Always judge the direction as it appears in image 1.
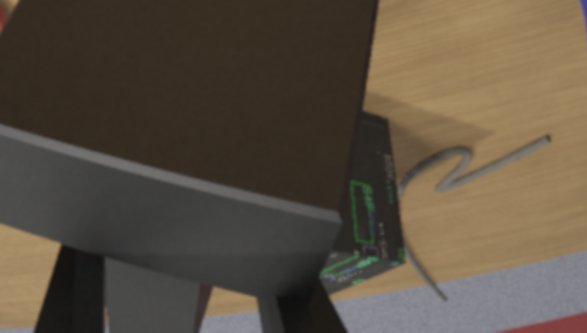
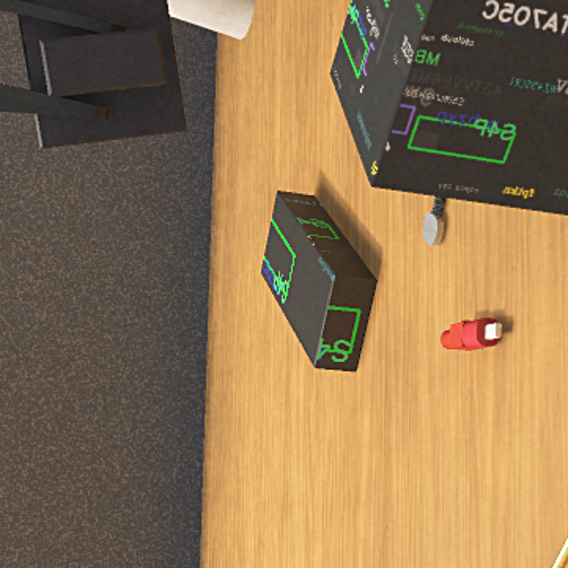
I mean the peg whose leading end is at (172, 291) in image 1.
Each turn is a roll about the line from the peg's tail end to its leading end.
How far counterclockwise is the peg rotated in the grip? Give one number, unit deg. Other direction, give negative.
-20

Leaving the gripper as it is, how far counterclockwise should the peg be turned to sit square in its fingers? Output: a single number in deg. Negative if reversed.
20
